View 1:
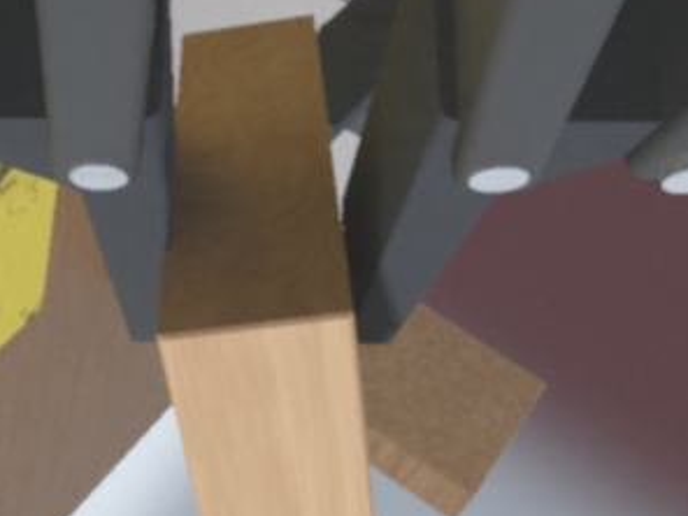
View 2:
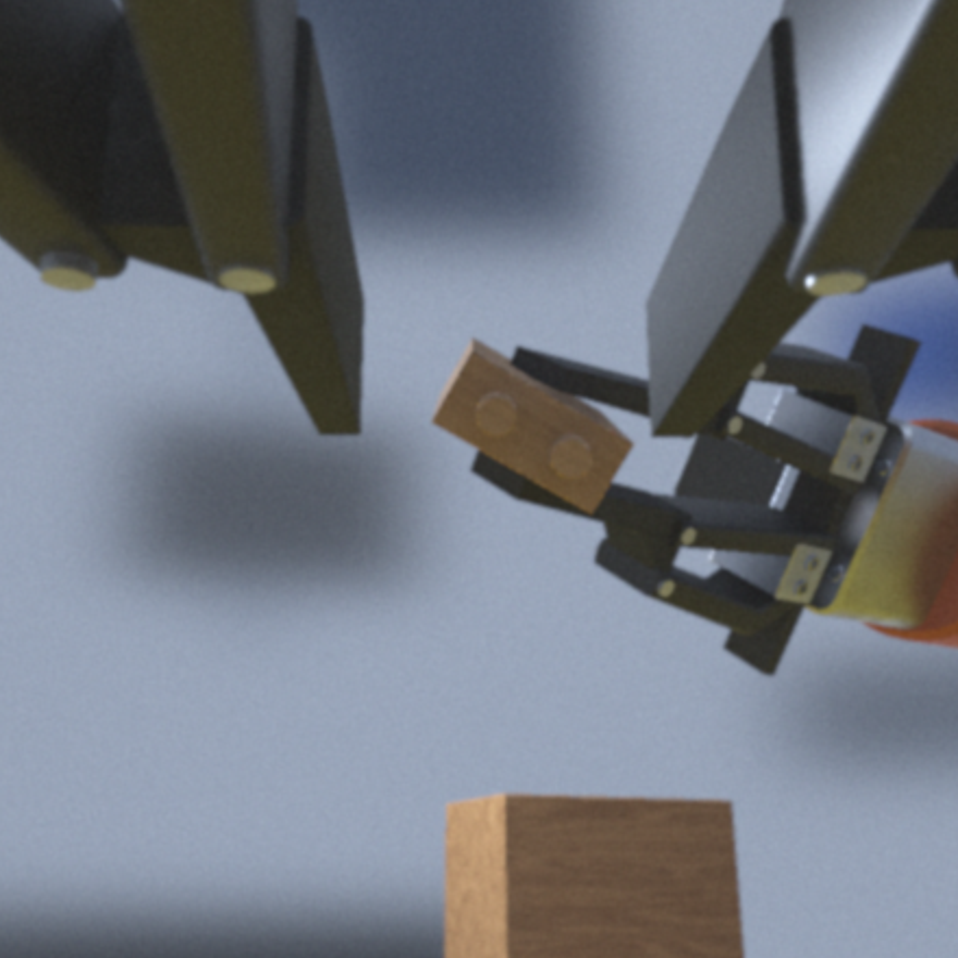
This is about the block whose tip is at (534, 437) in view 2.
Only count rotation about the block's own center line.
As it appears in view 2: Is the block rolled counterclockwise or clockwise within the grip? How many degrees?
10° clockwise

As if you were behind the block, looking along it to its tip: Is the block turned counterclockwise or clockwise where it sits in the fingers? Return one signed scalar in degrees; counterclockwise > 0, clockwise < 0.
10

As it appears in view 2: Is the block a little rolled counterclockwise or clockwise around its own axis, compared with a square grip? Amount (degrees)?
10° clockwise

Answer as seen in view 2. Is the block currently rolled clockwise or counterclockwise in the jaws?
clockwise
